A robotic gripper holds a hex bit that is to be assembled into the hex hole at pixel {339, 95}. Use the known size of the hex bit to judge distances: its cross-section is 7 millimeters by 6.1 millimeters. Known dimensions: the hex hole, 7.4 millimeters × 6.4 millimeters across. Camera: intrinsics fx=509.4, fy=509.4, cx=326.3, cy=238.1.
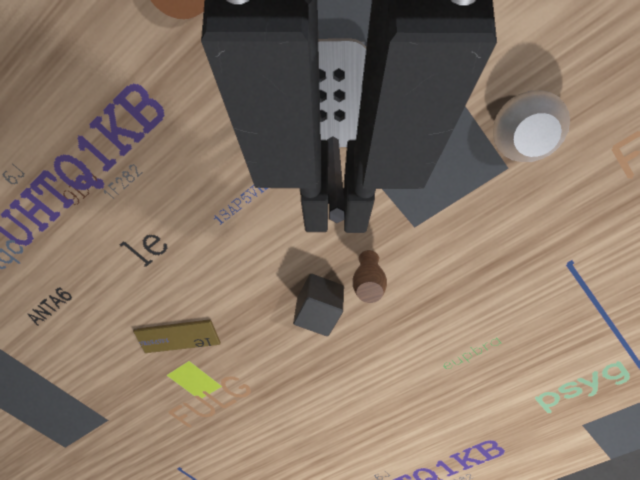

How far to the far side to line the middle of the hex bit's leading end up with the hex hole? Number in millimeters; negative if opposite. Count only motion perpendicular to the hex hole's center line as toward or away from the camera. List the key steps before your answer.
Tip at (332, 142), hex hole at (339, 95)
Gap along the axis ≈ 25.7 mm
Pushed straight in, it lands at (334, 124)
Its miss has a component of 29.2 px to the far side
Scale that way ≈ 1.82 px/mm
Offset = 29.2 / 1.82 = 16.0 mm
Answer: -16.0
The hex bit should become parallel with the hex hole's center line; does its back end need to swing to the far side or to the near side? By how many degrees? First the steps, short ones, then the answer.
Tip at (332, 142)
50 mm back along its center line: (335, 182)
If it were straight, that would be at (327, 187)
The difference has a component of 5.5 px to the near side
At about 2.14 px/mm, that's 5.5 / 2.14 = 2.6 mm
Its back end leans asin(2.6 / 50) = 3° that way, so its tip points to the far side
Answer: Far side, 3°
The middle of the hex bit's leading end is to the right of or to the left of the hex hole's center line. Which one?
Left
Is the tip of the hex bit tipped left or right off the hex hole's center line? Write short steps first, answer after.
Tip at (332, 142)
50 mm back along its center line: (335, 182)
If it were straight, that would be at (327, 187)
The difference has a component of 6.7 px right
At about 2.38 px/mm, that's 6.7 / 2.38 = 2.8 mm
Its back end leans asin(2.8 / 50) = 3° that way, so its tip points left
Answer: Left
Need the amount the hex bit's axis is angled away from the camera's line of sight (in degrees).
19°
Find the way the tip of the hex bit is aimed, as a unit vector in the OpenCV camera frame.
[-0.01, -0.50, 0.87]
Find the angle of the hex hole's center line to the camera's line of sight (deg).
17°
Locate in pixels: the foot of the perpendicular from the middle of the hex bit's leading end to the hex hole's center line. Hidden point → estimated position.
(337, 111)
